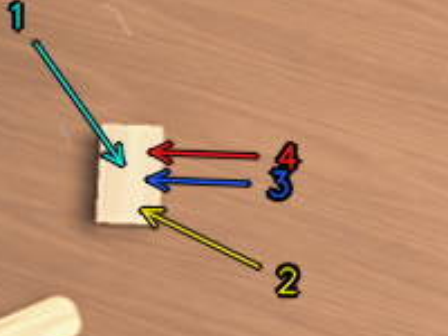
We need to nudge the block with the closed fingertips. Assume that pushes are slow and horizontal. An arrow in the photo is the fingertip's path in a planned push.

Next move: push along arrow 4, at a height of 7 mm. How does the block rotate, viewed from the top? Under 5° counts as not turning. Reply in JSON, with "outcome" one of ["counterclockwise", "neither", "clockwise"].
{"outcome": "counterclockwise"}
